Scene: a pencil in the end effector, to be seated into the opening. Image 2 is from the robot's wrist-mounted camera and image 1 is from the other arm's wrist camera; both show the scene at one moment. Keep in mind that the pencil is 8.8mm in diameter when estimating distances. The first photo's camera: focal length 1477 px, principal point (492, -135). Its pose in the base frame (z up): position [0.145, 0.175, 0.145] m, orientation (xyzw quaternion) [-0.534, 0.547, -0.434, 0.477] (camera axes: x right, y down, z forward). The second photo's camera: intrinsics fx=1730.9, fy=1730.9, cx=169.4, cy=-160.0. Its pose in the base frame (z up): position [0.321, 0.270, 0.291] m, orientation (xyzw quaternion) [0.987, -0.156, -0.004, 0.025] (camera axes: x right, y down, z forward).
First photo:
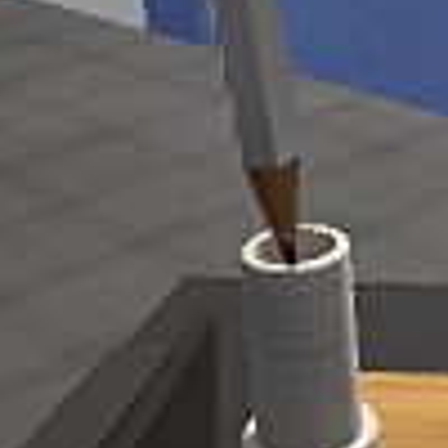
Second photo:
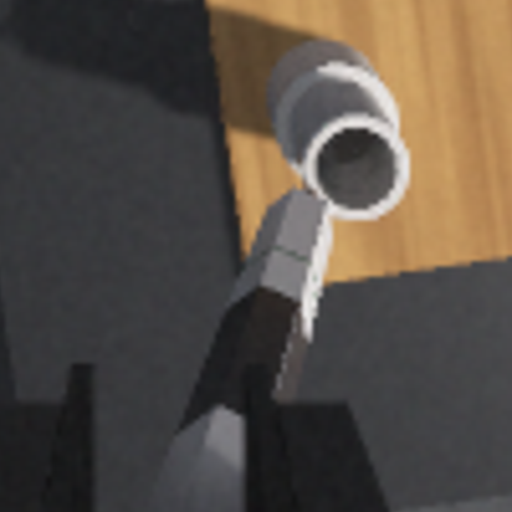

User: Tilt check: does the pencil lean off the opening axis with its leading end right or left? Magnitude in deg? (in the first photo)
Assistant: 5 deg right
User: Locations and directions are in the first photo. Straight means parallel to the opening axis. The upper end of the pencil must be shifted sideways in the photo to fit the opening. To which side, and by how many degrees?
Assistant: Right, 5°
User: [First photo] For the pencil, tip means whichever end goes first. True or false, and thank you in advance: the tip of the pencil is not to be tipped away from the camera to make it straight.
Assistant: True
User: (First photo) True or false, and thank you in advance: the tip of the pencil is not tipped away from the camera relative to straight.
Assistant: False
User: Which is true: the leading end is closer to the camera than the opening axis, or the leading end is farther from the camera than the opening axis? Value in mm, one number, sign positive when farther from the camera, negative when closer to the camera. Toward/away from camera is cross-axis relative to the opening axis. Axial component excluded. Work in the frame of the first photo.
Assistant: -6.7
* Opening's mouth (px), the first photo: (294, 246)
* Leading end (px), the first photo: (291, 267)
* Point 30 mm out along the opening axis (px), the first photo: (275, 27)
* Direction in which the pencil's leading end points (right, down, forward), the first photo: [0.12, 0.94, 0.31]
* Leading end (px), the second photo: (309, 189)
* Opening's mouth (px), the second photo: (356, 168)
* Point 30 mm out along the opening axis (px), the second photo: (384, 231)
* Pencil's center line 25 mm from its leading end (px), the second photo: (293, 240)
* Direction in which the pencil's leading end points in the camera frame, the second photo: [0.16, -0.04, 0.99]
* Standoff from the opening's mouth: 0.2 mm
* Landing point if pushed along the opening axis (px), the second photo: (309, 189)
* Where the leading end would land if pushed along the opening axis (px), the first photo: (291, 268)
